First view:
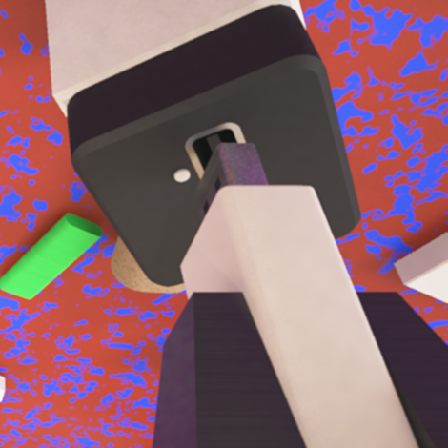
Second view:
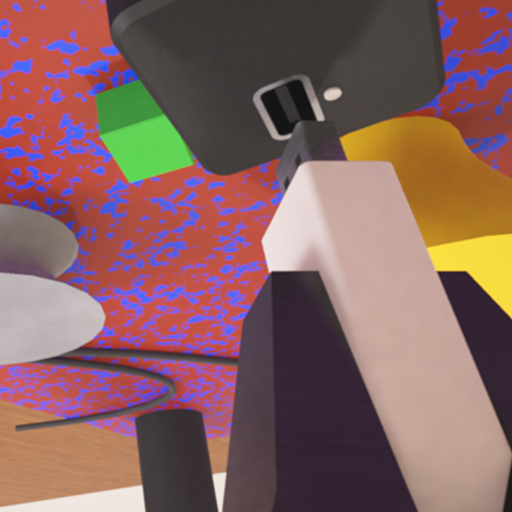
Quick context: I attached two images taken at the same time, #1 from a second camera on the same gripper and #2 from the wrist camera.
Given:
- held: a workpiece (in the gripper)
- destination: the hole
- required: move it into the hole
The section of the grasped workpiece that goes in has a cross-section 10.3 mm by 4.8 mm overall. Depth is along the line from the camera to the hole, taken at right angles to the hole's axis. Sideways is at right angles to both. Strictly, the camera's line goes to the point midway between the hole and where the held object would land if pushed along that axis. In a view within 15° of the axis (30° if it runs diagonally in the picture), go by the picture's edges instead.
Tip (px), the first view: (222, 169)
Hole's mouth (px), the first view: (221, 159)
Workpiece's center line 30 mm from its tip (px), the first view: (289, 387)
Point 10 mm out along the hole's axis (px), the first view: (238, 213)
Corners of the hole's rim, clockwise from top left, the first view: (189, 141), (231, 125), (251, 177), (213, 190)
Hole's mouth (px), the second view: (289, 109)
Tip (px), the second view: (302, 146)
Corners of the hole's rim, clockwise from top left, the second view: (257, 94), (300, 76), (318, 123), (279, 137)
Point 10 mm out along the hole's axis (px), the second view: (308, 169)
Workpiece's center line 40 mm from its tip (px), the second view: (399, 453)
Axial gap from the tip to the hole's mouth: 4.5 mm
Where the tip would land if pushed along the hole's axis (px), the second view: (294, 120)
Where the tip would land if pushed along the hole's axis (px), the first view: (215, 146)
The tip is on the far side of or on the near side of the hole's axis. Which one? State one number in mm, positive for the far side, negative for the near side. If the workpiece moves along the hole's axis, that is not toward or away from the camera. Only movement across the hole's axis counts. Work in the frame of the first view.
-2.9
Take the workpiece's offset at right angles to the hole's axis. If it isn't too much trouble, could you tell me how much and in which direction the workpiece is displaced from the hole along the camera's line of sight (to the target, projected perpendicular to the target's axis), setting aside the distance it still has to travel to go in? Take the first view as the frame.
2.9 mm toward the camera
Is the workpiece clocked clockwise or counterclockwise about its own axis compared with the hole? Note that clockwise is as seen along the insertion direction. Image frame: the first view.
Clockwise
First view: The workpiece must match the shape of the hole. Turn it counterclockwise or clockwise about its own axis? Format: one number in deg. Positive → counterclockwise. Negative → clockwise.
+33
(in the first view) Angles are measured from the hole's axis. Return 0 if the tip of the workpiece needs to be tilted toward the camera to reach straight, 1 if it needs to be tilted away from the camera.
1
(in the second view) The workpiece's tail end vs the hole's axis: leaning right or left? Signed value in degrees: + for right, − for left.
0
